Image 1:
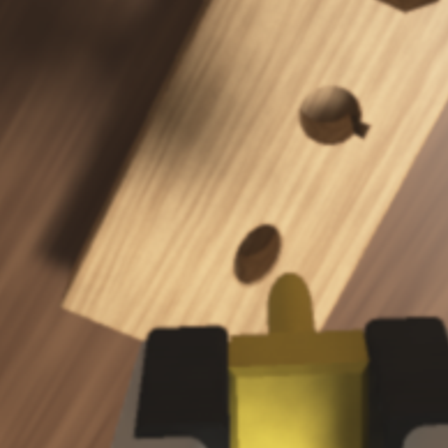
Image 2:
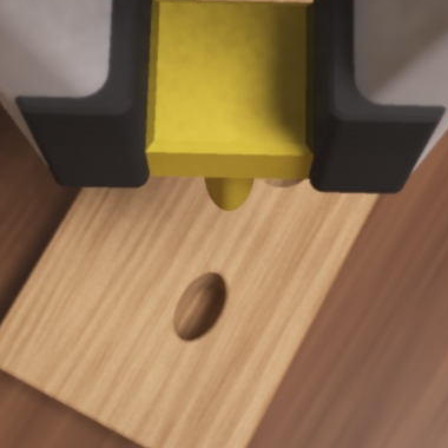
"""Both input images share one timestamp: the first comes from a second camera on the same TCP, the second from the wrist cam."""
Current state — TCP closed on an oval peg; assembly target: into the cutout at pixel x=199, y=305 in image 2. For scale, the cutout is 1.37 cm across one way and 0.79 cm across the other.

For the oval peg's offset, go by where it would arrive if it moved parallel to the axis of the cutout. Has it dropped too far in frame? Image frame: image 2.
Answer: No
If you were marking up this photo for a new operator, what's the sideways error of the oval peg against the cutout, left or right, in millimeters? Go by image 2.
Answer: Right, 6 mm
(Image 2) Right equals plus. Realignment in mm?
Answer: -6 mm
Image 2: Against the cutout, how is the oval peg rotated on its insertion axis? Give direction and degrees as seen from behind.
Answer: Anticlockwise 27°
